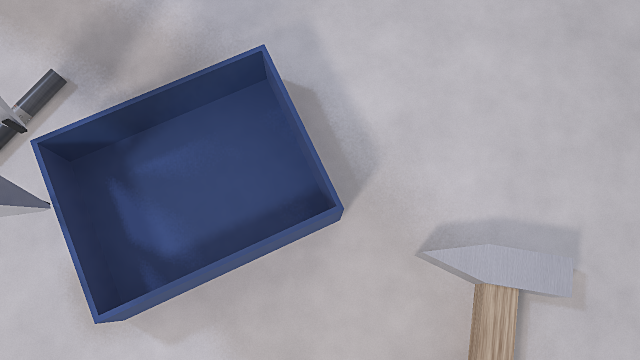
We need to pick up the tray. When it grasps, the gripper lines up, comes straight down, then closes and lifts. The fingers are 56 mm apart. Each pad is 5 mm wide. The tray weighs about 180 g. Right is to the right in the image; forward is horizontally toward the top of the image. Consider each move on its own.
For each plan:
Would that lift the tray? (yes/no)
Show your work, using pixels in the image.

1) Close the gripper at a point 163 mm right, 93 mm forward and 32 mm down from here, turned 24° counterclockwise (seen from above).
Open fingertips: [249, 45] and [299, 89]
Their height above the table: 25 mm
Way in: clear.
The fingers overlap it by 28 mm from their tips.
They meet a corner or a slope.
That's too steep for friction to hold.
Answer: no

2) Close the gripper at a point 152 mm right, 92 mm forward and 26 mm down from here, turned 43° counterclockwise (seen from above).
Open fingertips: [228, 51] and [291, 78]
Their height above the table: 30 mm
Way in: clear.
The fingers overlap it by 23 mm from their tips.
They meet a corner or a slope.
That's too steep for friction to hold.
Answer: no

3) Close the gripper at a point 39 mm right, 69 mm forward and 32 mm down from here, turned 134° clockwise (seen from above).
Open fingertips: [85, 82] and [149, 106]
Their height above the table: 24 mm
Way in: a finger hits the tray at [139, 95].
Answer: no
